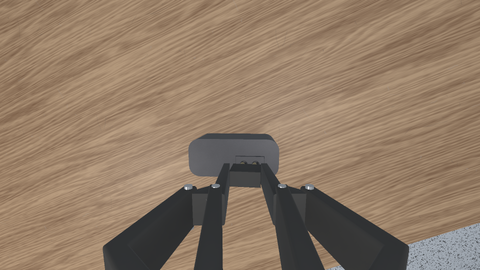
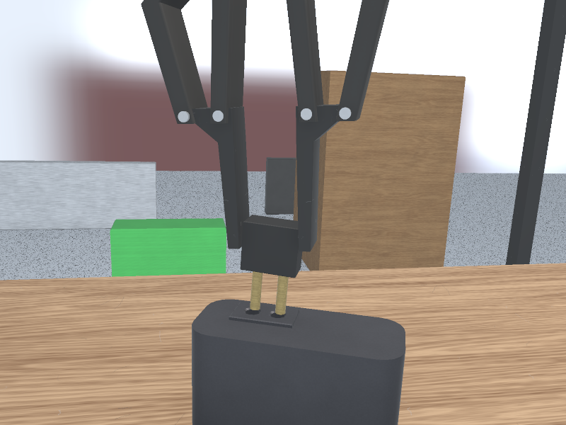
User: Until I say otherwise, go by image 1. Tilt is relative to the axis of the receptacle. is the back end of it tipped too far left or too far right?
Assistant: left
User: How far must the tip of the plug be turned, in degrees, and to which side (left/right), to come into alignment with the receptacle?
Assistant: 3 degrees, left
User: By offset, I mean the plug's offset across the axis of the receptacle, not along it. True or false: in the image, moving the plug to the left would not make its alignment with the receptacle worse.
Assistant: False
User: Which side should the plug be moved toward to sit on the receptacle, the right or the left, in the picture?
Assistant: right
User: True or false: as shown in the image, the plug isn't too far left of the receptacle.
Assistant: False
